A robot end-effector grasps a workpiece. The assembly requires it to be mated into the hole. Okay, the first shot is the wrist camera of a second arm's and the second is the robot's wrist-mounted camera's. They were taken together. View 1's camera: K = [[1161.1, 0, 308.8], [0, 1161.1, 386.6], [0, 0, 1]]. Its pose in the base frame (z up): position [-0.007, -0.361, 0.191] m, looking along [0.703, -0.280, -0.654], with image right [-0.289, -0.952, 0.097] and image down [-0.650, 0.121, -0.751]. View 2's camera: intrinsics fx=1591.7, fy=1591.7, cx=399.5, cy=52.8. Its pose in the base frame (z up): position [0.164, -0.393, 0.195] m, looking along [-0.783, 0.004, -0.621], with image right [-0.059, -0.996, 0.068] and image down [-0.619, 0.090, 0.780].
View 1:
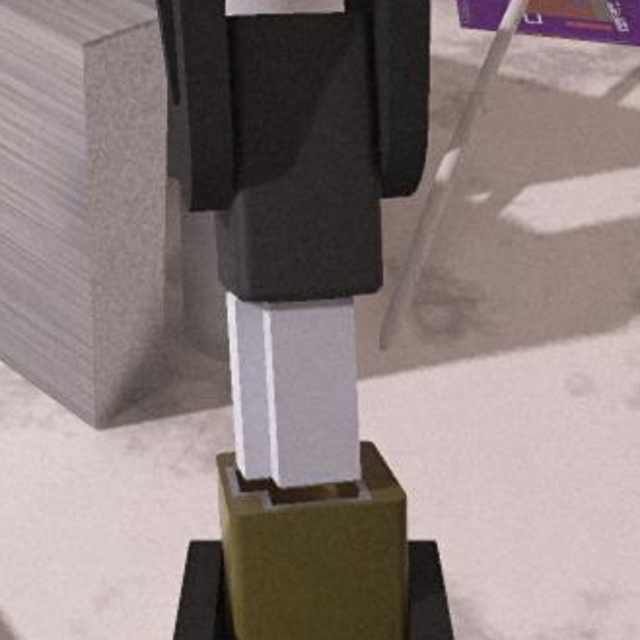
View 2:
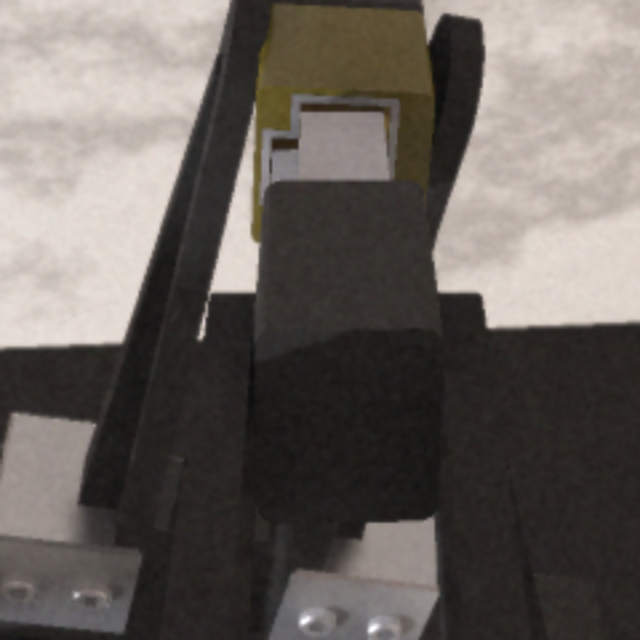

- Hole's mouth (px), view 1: (306, 474)
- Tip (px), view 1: (306, 468)
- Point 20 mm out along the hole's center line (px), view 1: (296, 238)
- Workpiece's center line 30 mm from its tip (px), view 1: (287, 100)
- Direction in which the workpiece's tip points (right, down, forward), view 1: [0.05, 0.98, 0.19]
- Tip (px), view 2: (341, 176)
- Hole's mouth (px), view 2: (341, 170)
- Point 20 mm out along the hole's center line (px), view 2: (342, 313)
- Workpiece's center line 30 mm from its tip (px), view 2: (346, 376)
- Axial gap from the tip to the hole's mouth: 0.7 mm
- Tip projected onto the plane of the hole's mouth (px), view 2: (341, 172)
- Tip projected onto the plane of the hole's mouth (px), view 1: (306, 475)
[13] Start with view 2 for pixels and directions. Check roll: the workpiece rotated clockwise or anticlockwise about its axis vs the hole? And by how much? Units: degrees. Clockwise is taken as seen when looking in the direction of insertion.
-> Anticlockwise, 3.0 deg
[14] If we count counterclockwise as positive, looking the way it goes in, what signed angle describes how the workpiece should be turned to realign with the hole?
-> -3.0°
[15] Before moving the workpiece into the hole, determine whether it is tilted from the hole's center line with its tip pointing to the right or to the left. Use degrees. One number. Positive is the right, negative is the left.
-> -0.5
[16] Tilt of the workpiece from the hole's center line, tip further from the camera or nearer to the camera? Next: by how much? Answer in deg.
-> Further, 5.2 deg
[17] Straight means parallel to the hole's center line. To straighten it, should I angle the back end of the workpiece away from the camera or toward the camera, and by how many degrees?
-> Away from the camera, 5.2 degrees
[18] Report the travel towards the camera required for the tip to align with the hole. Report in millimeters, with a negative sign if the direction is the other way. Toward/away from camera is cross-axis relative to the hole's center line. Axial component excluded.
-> 0.2
